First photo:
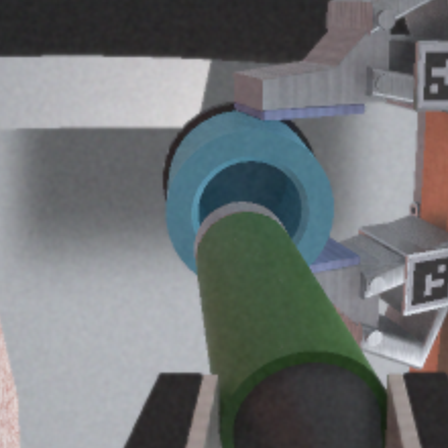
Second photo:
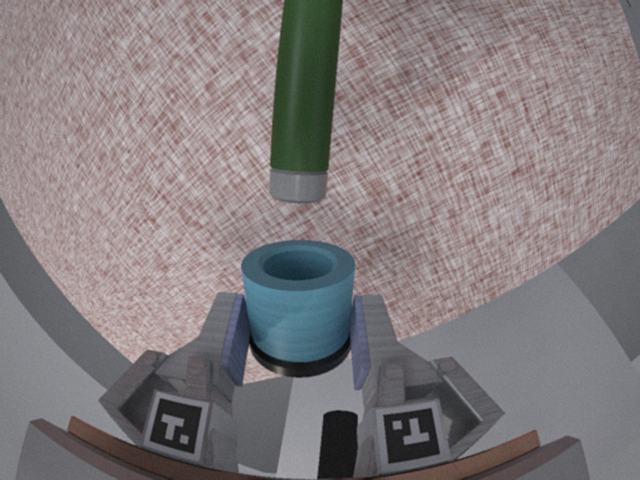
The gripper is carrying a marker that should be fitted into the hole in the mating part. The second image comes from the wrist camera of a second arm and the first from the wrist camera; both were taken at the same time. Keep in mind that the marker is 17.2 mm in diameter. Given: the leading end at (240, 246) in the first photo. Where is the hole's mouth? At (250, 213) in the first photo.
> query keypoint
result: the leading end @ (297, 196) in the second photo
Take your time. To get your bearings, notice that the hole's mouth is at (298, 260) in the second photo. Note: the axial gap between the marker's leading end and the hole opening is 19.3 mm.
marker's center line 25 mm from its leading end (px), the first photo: (257, 291)
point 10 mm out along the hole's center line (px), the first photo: (255, 228)
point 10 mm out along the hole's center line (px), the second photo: (297, 230)
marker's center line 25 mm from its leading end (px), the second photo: (303, 113)
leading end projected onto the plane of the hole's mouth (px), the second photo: (298, 255)
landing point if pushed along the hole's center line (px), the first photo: (233, 215)
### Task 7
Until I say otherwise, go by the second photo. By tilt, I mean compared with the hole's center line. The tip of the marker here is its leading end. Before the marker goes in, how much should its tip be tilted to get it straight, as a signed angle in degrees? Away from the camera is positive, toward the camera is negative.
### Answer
-2°
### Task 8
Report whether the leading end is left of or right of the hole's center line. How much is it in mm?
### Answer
0.2 mm right
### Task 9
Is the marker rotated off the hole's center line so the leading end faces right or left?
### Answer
left
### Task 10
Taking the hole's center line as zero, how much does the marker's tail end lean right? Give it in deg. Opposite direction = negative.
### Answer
4
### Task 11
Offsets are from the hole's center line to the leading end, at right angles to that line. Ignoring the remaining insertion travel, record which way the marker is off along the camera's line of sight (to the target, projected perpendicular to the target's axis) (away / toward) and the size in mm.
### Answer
Away, 3.6 mm
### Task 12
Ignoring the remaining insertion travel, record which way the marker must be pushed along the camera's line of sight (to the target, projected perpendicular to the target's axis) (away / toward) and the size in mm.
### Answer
Toward, 3.6 mm
